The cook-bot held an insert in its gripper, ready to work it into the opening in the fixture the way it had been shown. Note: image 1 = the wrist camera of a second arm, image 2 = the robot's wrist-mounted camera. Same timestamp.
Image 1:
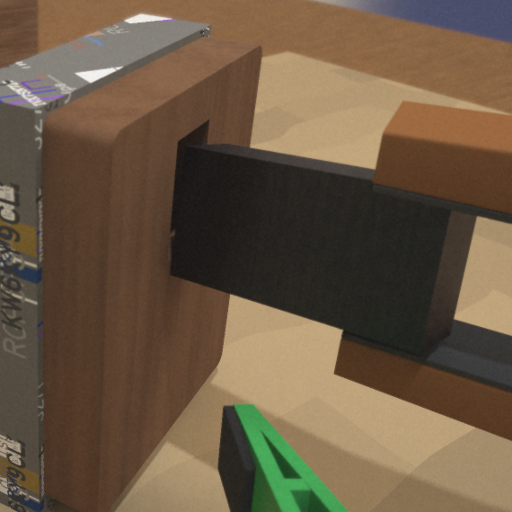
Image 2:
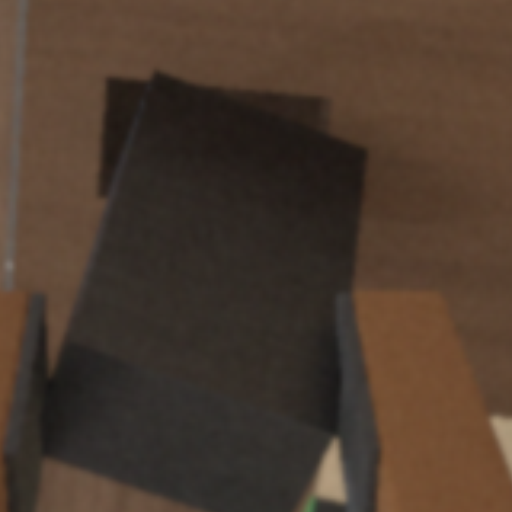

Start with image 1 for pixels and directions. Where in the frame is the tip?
(198, 208)
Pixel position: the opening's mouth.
(188, 191)
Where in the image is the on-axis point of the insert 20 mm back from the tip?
(294, 231)
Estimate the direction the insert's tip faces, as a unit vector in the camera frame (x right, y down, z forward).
[-0.73, -0.24, 0.64]
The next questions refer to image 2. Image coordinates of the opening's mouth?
(212, 148)
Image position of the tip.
(239, 160)
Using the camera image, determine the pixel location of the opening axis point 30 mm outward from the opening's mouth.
(216, 266)
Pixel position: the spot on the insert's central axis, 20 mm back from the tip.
(216, 268)
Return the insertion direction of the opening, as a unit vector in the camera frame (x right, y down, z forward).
[0.00, -0.49, 0.87]
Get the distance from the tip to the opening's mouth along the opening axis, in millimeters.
2.5
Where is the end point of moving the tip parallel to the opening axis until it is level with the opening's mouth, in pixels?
(239, 152)
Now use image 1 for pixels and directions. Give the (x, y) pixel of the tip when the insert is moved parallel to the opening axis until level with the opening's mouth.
(186, 205)
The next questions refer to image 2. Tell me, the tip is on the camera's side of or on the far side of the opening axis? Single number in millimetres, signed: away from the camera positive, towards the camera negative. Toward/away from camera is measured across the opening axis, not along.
0.6
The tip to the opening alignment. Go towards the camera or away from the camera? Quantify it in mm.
0.6 mm towards
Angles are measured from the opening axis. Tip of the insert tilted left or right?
Right
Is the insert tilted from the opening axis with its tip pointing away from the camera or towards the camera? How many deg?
10° towards
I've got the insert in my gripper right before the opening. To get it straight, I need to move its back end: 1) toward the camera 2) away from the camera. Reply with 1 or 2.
1
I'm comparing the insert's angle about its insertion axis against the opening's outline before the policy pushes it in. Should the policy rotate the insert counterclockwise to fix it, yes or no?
Yes.
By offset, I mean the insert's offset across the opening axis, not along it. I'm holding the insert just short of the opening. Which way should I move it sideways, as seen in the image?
Left.
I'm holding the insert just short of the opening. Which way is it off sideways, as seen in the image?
Right.
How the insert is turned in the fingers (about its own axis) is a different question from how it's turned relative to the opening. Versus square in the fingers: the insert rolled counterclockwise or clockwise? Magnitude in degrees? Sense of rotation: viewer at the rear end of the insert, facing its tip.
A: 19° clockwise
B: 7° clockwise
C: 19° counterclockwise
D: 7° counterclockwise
A
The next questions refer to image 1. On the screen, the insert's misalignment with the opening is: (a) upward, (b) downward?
(b) downward
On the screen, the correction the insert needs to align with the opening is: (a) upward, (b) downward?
(a) upward
